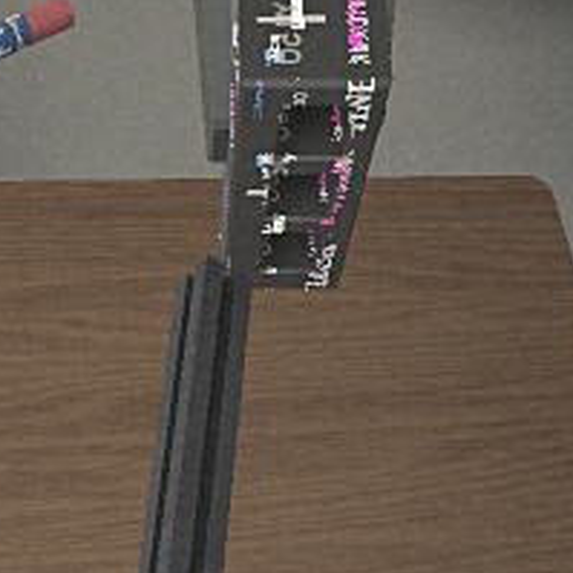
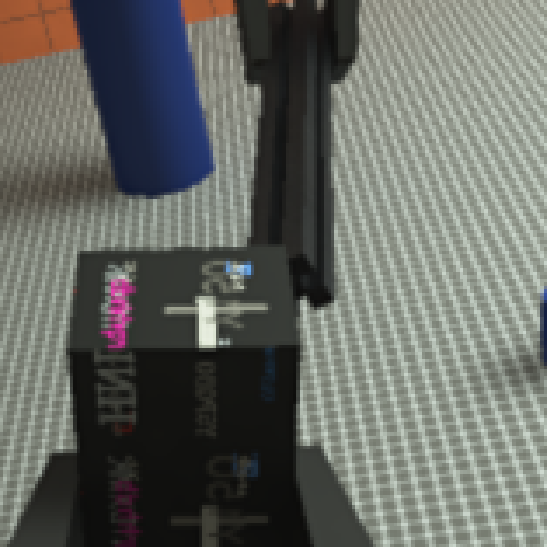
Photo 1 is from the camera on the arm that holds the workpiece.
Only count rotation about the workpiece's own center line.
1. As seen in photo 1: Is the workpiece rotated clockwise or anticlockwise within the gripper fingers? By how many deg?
31° clockwise
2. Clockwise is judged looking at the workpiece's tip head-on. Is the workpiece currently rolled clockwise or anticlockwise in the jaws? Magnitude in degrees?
31° anticlockwise
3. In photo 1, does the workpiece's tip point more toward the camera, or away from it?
away
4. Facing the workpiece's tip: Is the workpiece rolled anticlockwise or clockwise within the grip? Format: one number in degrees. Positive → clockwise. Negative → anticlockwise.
-31
